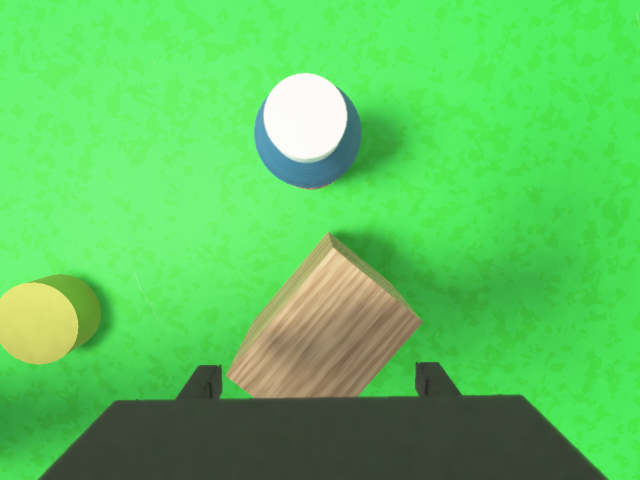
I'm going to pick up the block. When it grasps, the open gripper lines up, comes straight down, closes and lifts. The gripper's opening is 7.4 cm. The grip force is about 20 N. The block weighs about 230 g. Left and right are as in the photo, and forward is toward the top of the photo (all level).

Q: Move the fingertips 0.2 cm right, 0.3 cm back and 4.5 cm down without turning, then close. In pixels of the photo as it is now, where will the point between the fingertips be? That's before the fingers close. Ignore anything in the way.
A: (323, 341)

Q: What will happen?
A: A finger hits the block on the way in.

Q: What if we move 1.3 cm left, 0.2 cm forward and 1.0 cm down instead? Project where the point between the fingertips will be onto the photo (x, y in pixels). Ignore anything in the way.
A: (287, 361)

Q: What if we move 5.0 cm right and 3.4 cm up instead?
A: (485, 426)

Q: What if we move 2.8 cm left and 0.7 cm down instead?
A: (248, 369)

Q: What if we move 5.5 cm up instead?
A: (320, 476)
